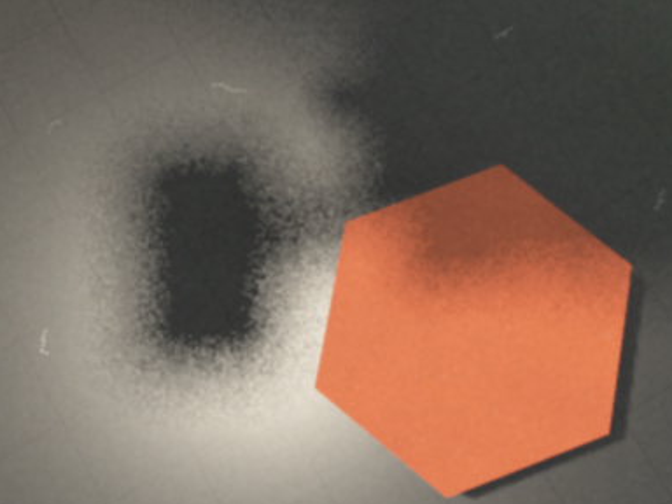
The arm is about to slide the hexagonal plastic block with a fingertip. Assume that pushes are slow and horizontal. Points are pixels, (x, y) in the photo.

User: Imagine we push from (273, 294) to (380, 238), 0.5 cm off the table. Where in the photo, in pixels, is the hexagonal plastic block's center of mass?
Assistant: (476, 329)

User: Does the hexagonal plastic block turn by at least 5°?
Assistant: Yes.
